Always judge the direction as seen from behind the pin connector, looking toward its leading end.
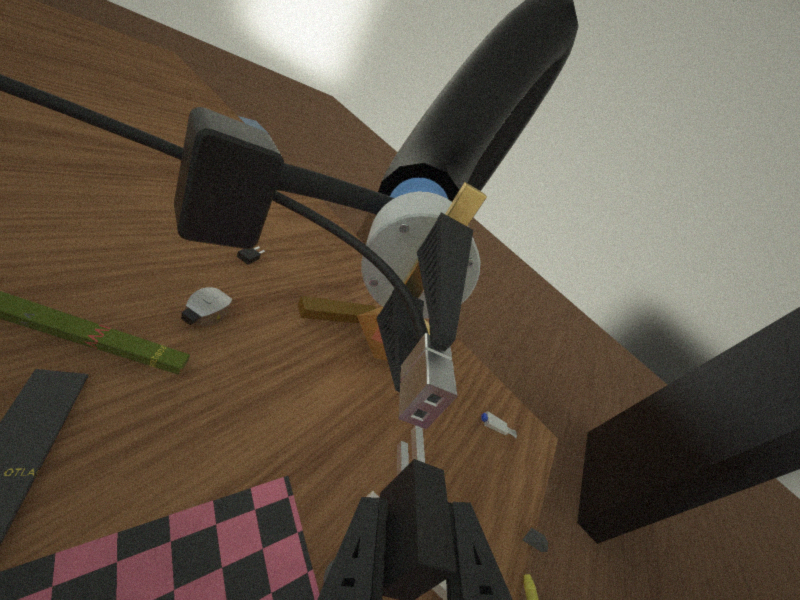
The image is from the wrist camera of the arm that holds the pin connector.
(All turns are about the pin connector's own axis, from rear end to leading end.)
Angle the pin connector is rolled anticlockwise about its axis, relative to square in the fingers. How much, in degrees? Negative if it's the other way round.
-29.4
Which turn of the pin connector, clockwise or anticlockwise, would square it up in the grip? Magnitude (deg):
29.4° anticlockwise
